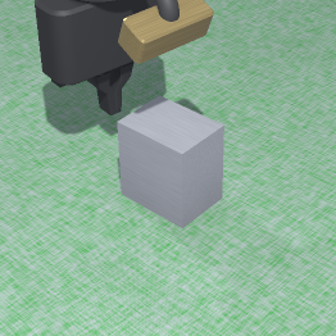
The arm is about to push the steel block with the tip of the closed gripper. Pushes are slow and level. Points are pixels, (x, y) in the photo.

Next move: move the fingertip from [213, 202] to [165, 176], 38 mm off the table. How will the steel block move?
It slides, and turns clockwise by about 20° (seen from above).
